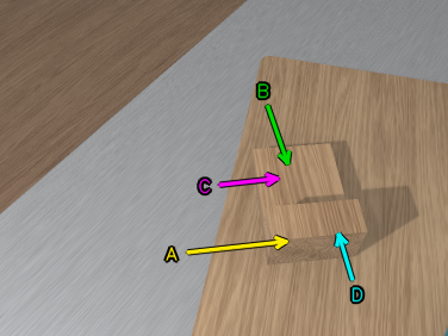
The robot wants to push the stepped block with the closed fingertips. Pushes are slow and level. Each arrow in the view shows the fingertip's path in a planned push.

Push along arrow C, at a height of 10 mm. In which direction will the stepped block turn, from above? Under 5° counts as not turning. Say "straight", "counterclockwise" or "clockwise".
clockwise
